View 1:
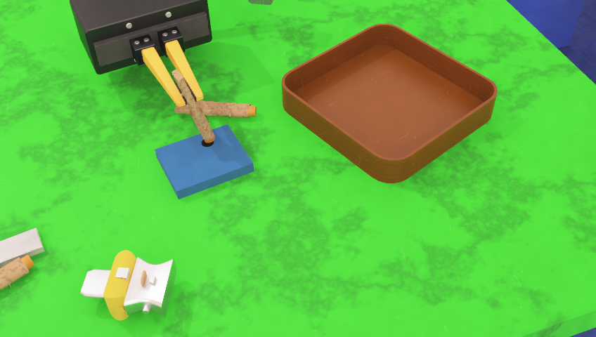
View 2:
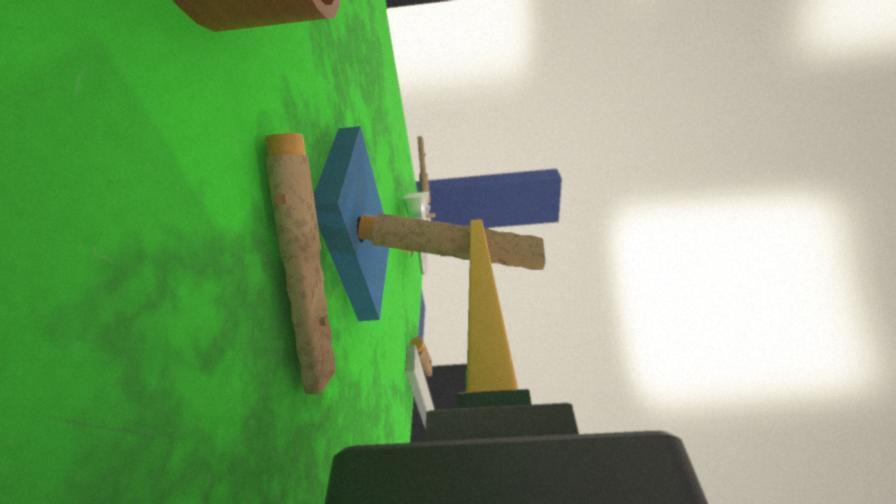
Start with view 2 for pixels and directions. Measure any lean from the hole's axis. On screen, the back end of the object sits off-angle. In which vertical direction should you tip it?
Up

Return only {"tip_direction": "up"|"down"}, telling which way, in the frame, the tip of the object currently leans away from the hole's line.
{"tip_direction": "up"}

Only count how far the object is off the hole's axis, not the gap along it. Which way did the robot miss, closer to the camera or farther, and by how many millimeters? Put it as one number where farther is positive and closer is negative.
-3 mm

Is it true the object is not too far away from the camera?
Yes

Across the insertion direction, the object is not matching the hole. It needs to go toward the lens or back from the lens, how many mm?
Back from the lens, 3 mm.

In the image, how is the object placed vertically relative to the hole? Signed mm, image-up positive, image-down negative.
+1 mm

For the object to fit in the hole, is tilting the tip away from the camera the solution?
Yes
